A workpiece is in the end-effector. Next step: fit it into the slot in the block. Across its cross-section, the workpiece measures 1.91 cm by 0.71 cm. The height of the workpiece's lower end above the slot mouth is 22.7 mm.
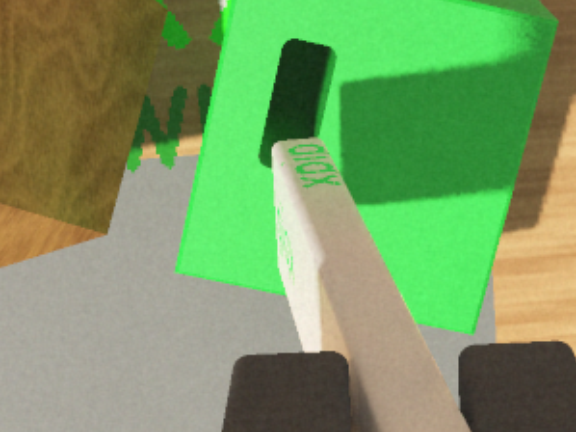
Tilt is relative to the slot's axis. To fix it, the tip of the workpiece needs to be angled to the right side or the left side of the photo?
It needs to be angled to the right side.
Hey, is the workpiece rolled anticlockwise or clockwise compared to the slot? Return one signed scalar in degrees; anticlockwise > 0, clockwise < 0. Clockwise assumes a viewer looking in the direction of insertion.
15
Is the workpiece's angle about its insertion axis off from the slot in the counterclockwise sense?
Yes.
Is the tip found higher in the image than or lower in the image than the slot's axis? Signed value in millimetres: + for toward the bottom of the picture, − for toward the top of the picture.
8.1
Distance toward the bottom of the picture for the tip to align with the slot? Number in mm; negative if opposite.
-8.1
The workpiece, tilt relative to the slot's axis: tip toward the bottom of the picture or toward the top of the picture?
up
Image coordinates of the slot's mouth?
(297, 107)
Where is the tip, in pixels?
(300, 205)
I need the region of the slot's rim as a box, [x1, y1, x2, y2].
[255, 35, 339, 176]
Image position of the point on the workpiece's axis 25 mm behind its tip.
(329, 278)
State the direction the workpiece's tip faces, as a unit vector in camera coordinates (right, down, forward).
[-0.18, -0.28, 0.94]
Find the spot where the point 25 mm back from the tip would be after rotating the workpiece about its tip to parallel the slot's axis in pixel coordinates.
(295, 271)
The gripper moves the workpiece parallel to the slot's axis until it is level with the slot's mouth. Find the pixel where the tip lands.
(304, 159)
